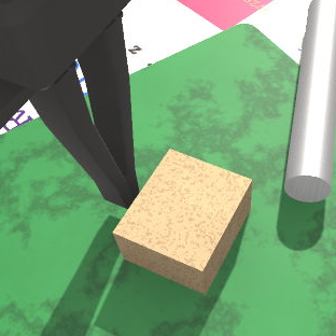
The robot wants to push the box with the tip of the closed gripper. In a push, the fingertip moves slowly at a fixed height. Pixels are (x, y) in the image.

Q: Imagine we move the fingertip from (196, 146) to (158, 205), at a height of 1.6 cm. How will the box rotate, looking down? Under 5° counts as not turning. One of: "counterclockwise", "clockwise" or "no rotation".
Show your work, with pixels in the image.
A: In the image, it goes mostly down.
The center of mass is at (187, 219).
The push's line passes left of the center of mass.
Pushing down, left of the center of mass, turns it counterclockwise.
Answer: counterclockwise
